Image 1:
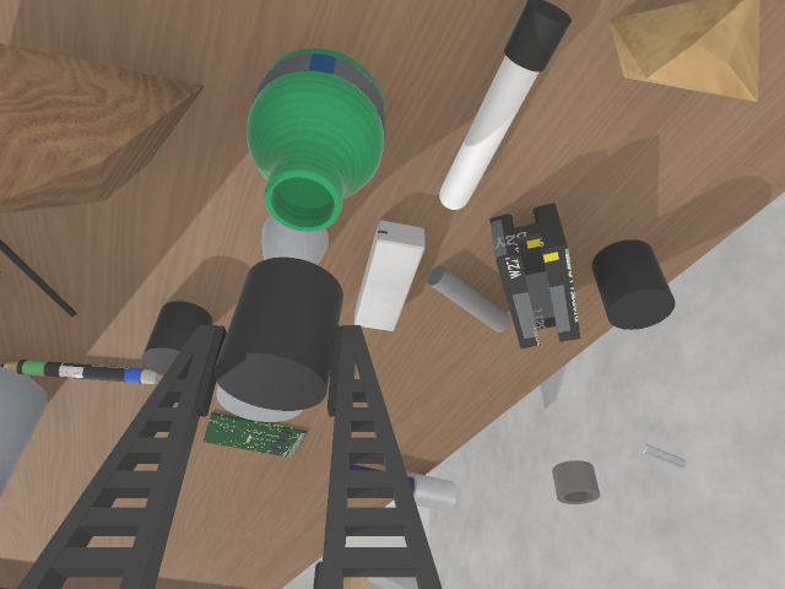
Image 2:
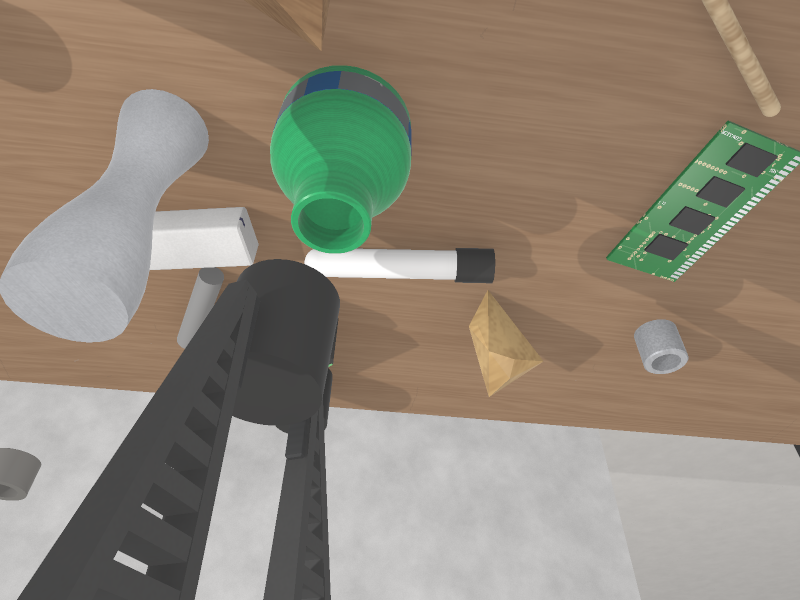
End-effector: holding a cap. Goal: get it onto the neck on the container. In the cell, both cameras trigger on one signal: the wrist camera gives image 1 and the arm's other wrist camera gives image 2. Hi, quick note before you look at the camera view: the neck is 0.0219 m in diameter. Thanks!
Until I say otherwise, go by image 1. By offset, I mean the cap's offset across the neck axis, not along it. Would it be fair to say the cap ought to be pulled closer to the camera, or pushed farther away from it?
pulled
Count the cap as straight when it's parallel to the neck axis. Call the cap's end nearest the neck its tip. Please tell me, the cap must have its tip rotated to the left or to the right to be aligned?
To the left.
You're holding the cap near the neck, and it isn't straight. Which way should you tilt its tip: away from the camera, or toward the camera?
away
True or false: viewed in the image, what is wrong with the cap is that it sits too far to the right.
True
